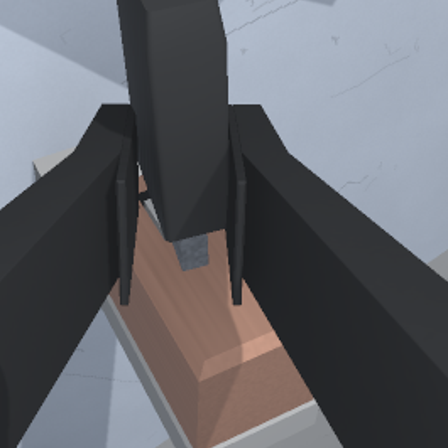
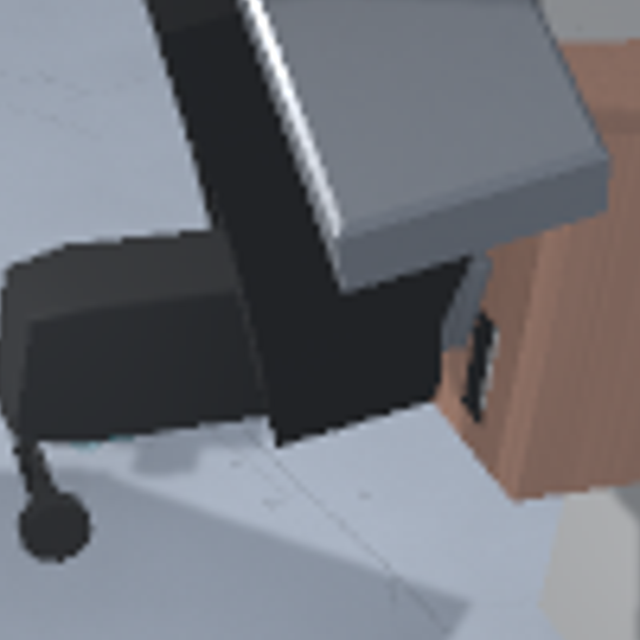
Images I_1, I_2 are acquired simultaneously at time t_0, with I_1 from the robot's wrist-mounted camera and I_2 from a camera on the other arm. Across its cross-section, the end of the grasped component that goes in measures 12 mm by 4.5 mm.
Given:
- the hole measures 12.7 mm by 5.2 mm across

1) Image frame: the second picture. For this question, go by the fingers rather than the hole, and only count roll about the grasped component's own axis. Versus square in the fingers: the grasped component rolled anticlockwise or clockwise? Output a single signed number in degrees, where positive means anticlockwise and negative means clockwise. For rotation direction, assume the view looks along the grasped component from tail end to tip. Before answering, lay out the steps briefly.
Across its tip, its midline runs from (458, 335) to (485, 248)
Square in the fingers, that would run from (452, 324) to (492, 260)
So it's rolled about 16° anticlockwise
Final answer: 16

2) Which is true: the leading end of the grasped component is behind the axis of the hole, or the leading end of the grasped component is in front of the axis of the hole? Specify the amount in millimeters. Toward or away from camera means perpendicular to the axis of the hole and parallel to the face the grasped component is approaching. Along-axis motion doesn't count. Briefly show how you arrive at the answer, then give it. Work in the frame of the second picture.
The second picture: tip at (472, 293), hole at (480, 367)
The first picture: tip at (185, 241), hole at (163, 212)
Let g be the gap along the axis, d the offset away from the second picture's camera, and s the offset downward in the second picture
s ≈ -8.1 mm
In the second picture it looks 0.0 mm out along the axis: 0.89 g + 0.45 d + 0.01 s = 0.0
In the first picture it looks 3.6 mm across the axis (right is positive): 0.54 d - 0.84 s = 3.6
Solving: g = 3.1 mm, d = -5.9 mm
Final answer: 5.9 mm in front

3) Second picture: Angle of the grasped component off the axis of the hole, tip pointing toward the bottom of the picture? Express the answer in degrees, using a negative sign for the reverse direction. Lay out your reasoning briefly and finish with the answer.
Tip at (472, 293)
50 mm back along its center line: (29, 351)
If it were straight, that would be at (20, 335)
The difference has a component of 16.8 px toward the bottom of the picture
At about 10.15 px/mm, that's 16.8 / 10.15 = 1.7 mm
Its tail end leans asin(1.7 / 50) = 2° that way, so its tip points toward the top of the picture
Final answer: -2

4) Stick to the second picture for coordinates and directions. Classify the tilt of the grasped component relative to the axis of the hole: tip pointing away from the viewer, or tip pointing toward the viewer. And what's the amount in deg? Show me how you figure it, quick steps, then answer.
If it were straight, the grasped component would be seen about 63° from end-on
It's seen about 60° from end-on
Its tail end leans 63 - 60 = 3° toward the viewer, so its tip points away from the viewer
Final answer: 3° away

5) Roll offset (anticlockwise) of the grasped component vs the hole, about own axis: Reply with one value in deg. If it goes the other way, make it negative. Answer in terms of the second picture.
-11

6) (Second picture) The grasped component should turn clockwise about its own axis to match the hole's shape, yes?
No

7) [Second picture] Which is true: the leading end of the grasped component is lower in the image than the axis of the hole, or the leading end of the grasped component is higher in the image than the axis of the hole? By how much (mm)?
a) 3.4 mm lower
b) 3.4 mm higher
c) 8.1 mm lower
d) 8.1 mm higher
d
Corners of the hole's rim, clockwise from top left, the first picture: (135, 194), (161, 185), (192, 232), (165, 242)
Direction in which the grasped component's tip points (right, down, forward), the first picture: [0.04, 0.67, 0.74]
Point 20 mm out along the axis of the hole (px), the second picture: (314, 385)
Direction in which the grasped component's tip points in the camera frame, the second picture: [0.96, -0.10, 0.26]
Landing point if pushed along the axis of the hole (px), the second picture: (497, 290)
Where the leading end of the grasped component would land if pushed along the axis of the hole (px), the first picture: (185, 253)

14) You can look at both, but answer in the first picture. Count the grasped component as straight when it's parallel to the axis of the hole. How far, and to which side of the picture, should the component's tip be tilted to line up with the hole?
3° to the left

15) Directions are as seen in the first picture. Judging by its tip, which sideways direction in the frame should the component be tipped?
Left

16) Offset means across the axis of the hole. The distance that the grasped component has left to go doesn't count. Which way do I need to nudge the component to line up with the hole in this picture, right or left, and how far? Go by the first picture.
Left, 3.8 mm

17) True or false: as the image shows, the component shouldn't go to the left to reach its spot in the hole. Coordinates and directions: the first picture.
False
